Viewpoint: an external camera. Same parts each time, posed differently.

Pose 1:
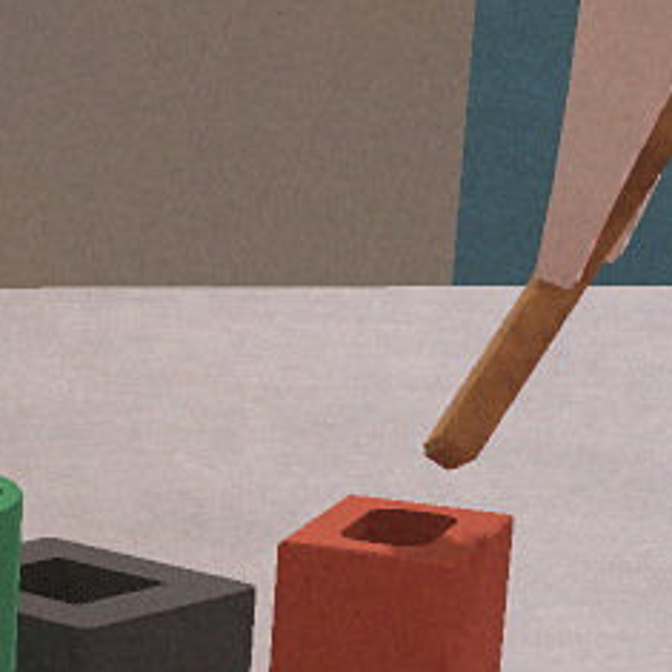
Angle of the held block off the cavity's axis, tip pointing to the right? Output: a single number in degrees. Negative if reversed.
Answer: -28

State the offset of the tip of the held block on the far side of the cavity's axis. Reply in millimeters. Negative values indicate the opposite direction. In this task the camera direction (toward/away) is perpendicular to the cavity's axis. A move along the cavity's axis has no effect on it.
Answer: -1.1

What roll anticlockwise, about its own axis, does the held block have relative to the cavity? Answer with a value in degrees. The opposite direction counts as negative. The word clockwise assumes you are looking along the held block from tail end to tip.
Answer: +17

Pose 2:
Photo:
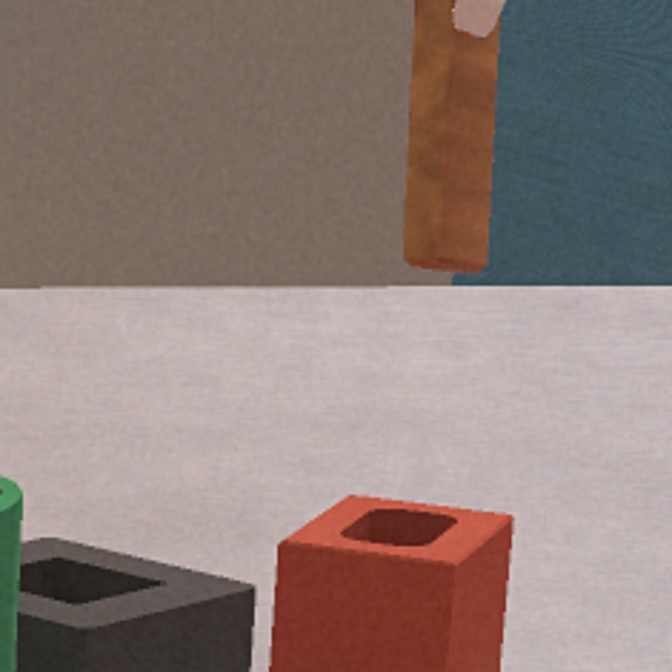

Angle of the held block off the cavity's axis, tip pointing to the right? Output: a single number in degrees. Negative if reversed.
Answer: +2

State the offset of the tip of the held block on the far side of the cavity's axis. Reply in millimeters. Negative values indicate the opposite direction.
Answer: -0.8

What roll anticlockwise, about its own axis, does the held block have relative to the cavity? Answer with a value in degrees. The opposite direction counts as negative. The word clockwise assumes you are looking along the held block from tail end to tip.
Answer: -10

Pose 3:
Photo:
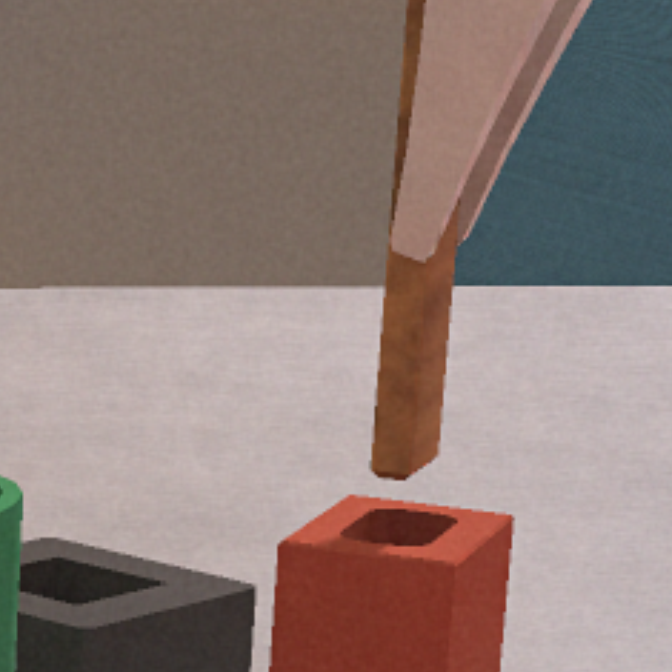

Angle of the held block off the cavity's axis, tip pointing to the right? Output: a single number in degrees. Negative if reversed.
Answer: 0

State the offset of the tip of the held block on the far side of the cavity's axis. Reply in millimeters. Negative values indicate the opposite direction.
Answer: 0.0

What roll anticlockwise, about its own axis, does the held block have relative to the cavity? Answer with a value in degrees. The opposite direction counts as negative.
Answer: 0

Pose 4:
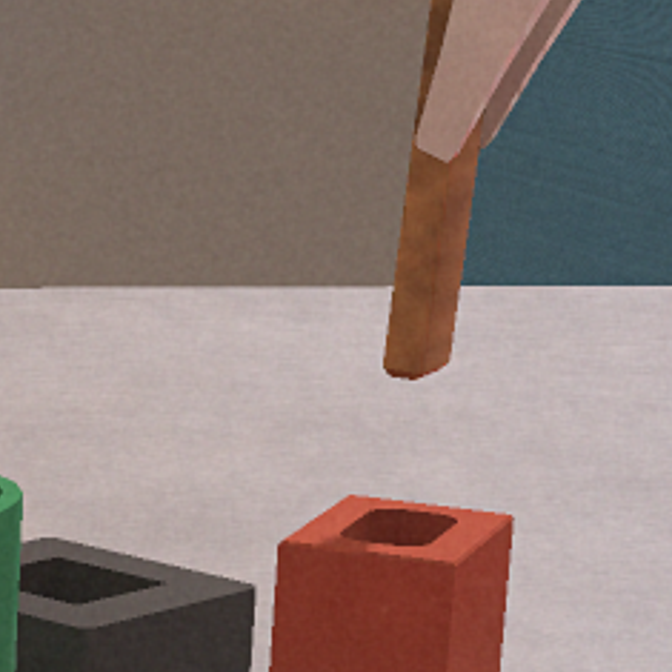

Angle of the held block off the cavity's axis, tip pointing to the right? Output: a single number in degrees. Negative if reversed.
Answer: -3

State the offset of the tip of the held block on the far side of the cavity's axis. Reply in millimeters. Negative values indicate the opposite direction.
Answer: +1.9

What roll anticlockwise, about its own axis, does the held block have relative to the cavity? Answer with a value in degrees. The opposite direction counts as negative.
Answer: 0

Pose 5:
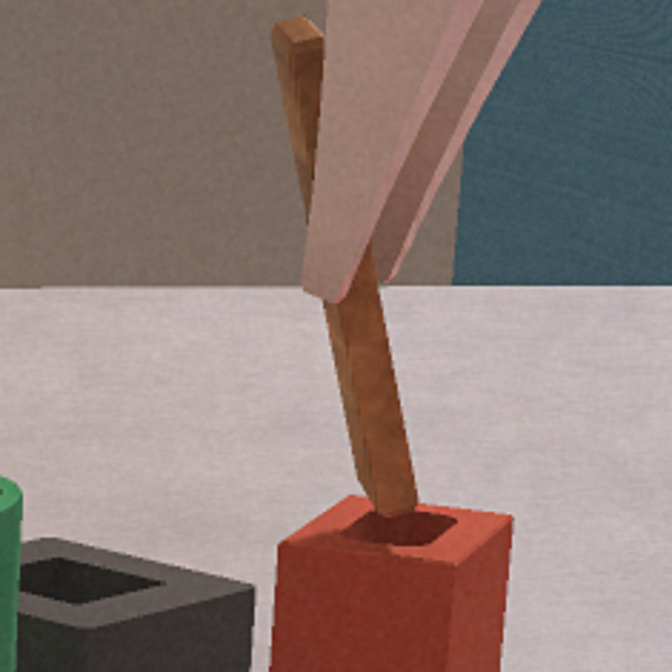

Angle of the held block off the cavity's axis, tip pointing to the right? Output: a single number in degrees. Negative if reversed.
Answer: +15

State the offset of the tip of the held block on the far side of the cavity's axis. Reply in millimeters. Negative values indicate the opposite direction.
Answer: -5.4

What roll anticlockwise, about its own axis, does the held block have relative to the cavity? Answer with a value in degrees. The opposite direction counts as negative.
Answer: +25
